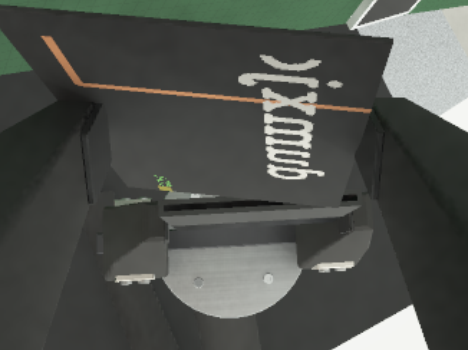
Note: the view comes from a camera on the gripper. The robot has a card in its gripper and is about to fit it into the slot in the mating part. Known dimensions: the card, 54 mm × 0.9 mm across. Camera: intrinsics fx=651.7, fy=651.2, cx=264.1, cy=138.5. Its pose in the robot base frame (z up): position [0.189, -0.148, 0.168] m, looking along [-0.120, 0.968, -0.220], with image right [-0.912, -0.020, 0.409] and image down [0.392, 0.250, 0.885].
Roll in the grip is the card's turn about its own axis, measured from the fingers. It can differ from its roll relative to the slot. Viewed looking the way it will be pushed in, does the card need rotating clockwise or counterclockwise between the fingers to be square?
counterclockwise
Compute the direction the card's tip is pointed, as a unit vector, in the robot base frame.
[0.00, 0.99, 0.11]
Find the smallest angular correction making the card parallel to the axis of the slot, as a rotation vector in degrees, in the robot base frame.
[-9, 0, 0]
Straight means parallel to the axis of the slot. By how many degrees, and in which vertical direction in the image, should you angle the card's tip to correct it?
8° up
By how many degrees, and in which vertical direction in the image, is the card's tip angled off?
8° down
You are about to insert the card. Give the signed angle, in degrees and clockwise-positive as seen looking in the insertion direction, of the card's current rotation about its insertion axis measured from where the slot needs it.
+10°
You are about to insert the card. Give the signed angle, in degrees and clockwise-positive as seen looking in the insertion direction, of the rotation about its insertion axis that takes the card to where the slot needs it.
-10°
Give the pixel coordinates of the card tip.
(232, 195)
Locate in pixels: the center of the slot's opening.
(261, 202)
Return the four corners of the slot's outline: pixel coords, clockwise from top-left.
(165, 204), (355, 194), (355, 200), (165, 211)
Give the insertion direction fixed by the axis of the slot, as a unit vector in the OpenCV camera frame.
[-0.04, 0.20, 0.98]
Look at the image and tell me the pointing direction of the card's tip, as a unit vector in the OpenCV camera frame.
[0.03, 0.34, 0.94]
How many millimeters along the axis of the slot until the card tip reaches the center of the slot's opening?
Can't tell exactly when looking along the axis: probably 3 to 23 mm. A side view would help.
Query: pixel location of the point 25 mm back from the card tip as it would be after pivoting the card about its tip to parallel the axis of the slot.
(231, 182)
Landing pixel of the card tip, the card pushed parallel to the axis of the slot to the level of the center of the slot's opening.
(232, 204)
